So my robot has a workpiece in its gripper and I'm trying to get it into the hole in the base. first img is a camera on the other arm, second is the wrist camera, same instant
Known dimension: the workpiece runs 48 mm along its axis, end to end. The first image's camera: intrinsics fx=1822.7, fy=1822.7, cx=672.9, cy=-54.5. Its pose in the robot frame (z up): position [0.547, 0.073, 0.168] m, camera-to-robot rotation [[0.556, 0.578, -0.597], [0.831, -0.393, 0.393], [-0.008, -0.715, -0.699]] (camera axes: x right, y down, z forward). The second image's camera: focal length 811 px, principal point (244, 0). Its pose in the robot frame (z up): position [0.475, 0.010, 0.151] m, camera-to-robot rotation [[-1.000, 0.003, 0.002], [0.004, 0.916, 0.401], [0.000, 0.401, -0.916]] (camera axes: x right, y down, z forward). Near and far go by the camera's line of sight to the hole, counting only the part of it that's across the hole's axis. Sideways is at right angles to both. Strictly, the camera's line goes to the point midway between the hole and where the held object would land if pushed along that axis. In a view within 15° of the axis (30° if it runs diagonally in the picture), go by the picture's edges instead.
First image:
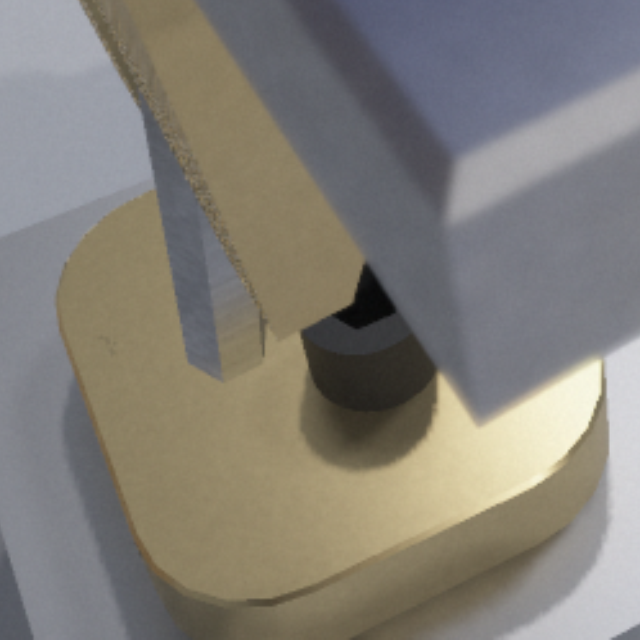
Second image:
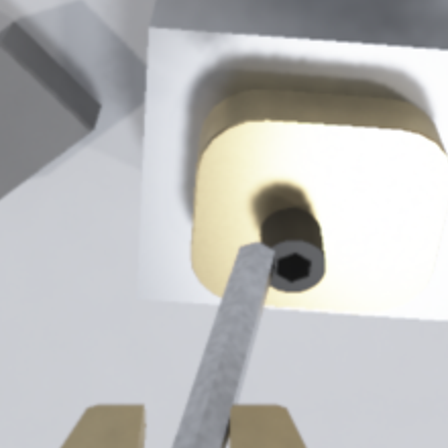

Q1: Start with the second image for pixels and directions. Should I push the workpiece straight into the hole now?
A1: Not yet. Tilt the workpiece's back end 13 degrees to the right, pivoting on its tip. Twist it 5 degrees clockwise, as seen from its back end. Shift the workpiece 5.1 mm to the right and 11.7 mm further from the camera. Then slide it straight in.
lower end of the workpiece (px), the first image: (227, 345)
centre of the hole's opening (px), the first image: (362, 295)
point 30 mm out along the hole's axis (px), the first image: (303, 21)
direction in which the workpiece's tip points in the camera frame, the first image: [-0.14, 0.58, 0.80]
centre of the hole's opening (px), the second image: (293, 267)
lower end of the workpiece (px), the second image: (257, 255)
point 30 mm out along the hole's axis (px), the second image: (307, 445)
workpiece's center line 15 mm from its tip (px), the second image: (231, 343)
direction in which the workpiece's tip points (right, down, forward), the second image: [0.22, -0.42, 0.88]
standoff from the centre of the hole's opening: 10.3 mm
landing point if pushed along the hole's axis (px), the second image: (256, 206)
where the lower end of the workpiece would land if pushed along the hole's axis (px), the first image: (254, 427)
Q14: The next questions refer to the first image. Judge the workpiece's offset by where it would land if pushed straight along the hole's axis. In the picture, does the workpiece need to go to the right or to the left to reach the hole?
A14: It needs to go to the right.
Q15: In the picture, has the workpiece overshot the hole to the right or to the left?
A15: It has overshot to the left.
